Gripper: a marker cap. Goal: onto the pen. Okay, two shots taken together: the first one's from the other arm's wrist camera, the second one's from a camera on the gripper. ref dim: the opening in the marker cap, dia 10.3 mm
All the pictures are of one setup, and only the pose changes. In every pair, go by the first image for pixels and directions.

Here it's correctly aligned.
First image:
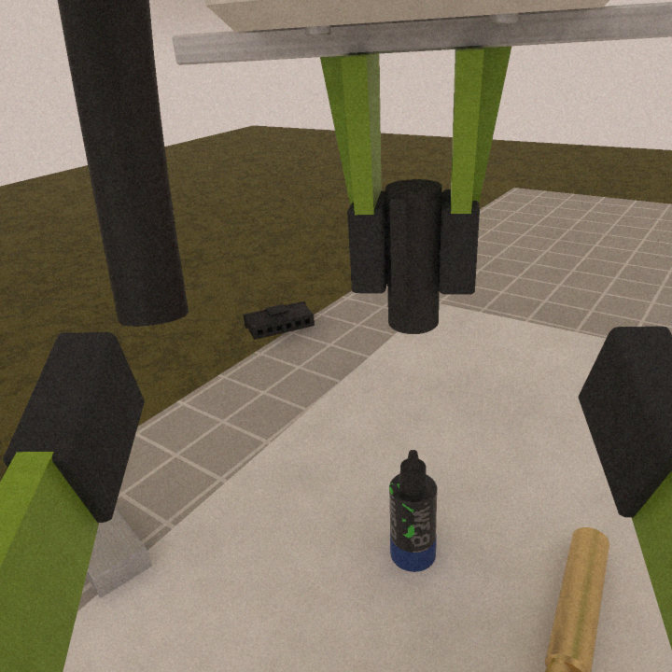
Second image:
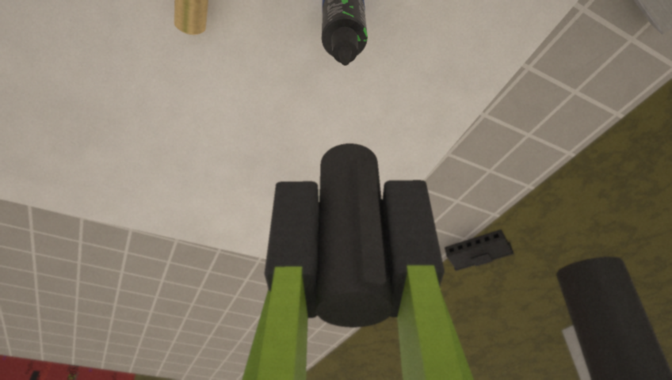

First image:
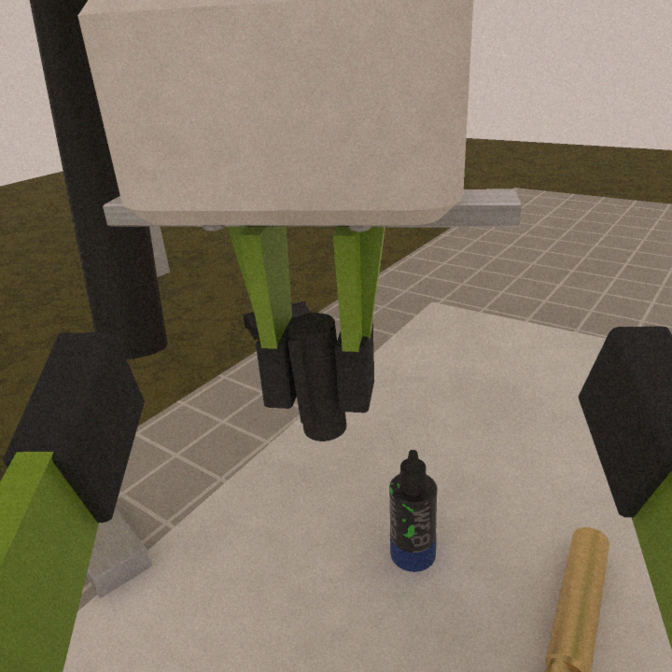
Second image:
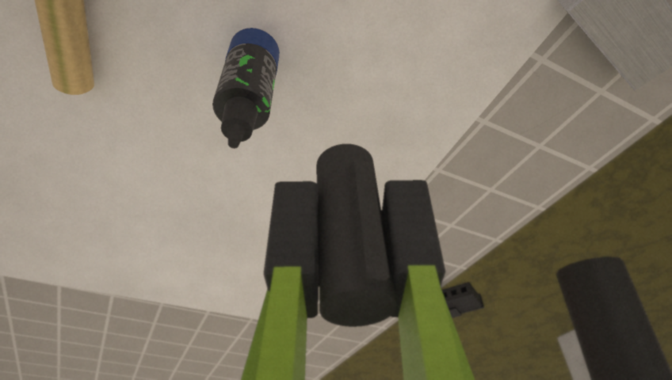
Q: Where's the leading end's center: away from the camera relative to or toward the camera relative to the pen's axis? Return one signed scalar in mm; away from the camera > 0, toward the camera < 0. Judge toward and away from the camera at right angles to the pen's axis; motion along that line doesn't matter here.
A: 4.6
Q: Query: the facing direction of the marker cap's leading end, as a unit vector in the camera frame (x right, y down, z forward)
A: [0.10, 0.86, 0.50]
